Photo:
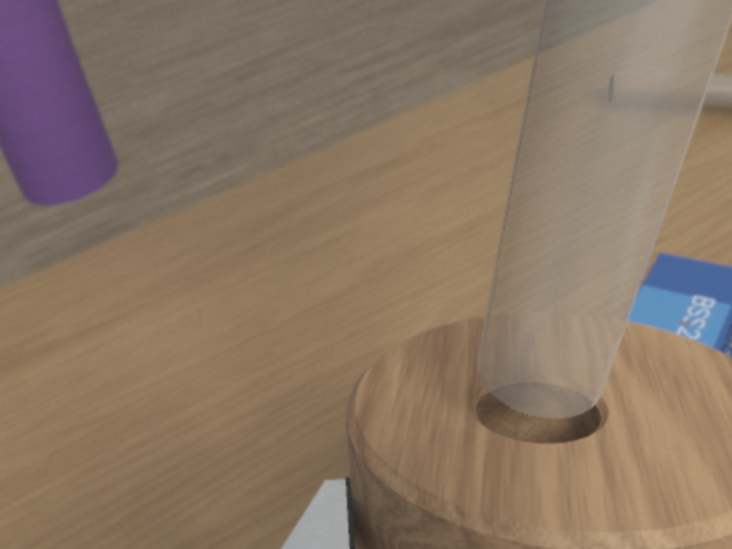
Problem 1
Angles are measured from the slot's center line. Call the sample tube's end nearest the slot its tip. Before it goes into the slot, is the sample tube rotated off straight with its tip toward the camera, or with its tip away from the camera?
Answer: It's rotated with its tip away from the camera.
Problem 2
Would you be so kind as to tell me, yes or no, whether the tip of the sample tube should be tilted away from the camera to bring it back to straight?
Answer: No
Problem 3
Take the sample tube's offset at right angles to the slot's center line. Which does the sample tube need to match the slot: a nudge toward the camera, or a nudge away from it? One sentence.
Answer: It needs a nudge away from the camera.
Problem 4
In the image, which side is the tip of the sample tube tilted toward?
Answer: Left
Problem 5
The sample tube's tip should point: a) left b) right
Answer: b
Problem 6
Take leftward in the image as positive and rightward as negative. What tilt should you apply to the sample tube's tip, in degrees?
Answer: -9°
